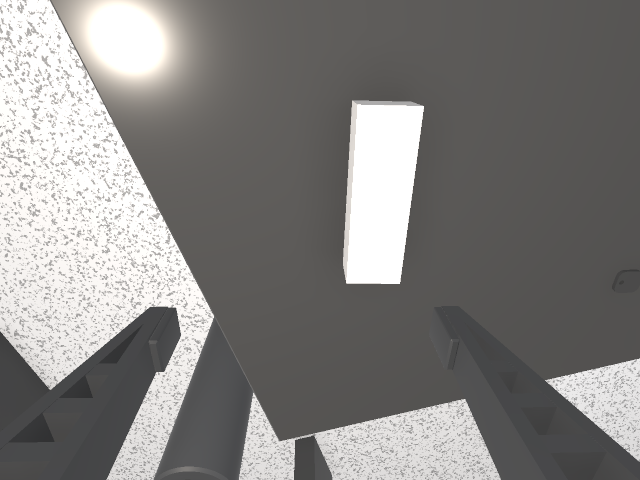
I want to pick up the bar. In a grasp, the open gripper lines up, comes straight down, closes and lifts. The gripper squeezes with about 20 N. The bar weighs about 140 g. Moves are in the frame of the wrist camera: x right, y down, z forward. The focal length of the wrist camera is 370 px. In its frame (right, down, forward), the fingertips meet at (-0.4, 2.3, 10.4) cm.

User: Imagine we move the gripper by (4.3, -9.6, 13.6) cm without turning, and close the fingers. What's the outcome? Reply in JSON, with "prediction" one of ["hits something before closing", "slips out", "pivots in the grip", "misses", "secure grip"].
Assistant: {"prediction": "secure grip"}

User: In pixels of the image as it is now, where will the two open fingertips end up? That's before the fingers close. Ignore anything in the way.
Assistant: (326, 126) and (434, 127)

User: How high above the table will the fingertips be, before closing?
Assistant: 1.6 cm
